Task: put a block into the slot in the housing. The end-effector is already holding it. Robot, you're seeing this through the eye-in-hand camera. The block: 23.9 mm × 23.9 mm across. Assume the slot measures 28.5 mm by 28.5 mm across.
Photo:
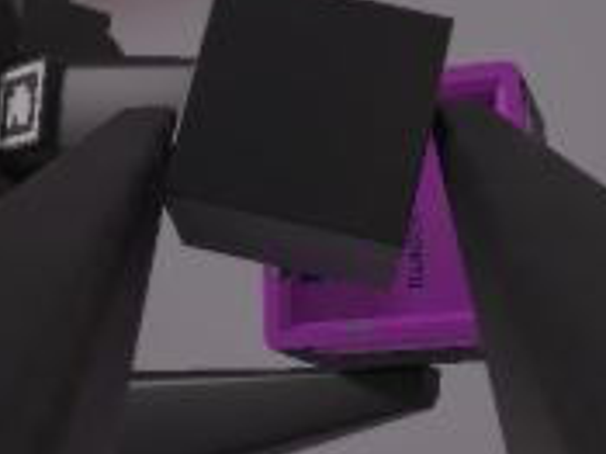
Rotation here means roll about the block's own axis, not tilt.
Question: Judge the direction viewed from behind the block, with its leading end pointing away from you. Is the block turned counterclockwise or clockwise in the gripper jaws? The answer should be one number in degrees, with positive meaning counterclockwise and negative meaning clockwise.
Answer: -14

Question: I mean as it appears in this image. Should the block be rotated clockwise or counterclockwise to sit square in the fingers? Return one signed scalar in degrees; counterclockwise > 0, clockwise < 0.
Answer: +14

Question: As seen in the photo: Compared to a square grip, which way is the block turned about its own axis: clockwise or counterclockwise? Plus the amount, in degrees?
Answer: Clockwise, 14 deg
